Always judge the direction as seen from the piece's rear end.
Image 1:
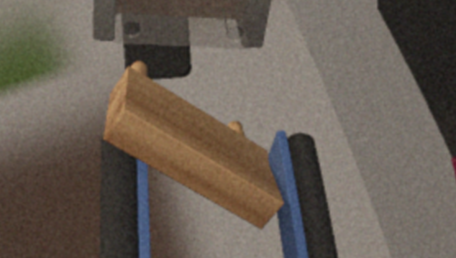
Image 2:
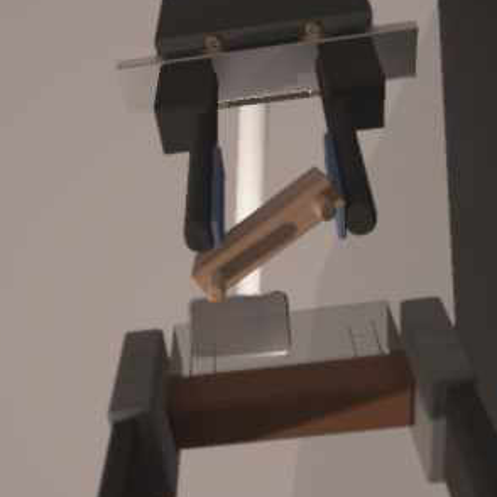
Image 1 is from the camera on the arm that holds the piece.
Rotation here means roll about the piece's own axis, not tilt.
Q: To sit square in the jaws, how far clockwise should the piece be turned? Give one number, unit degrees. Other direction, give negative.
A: -30
